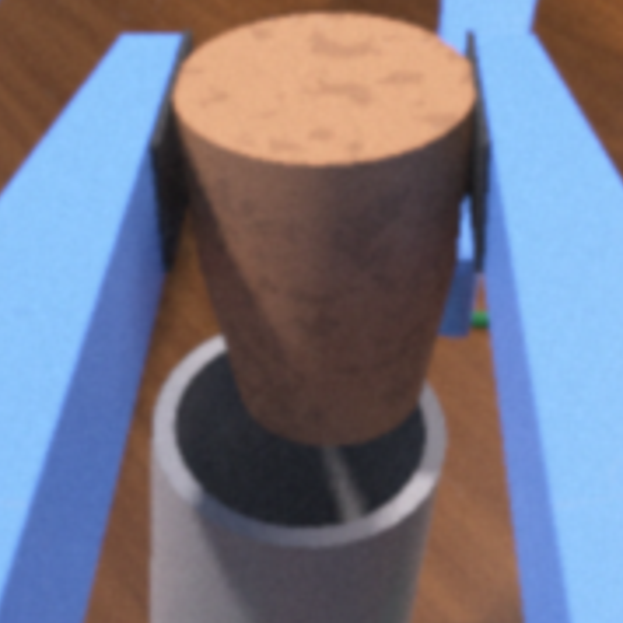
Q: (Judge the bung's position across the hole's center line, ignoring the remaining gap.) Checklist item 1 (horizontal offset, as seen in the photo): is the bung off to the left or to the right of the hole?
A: Right
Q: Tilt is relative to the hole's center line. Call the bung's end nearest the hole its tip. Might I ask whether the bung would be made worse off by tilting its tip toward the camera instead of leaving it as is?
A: Yes
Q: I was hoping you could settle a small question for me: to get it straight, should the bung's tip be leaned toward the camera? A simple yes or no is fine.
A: No
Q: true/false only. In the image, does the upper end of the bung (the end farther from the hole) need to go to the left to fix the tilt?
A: false
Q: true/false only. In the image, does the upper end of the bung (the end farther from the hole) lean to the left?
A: true
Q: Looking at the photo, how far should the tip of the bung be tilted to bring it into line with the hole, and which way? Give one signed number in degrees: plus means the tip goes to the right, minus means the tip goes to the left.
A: -6°
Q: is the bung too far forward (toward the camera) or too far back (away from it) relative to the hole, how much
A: too far back, 6 mm
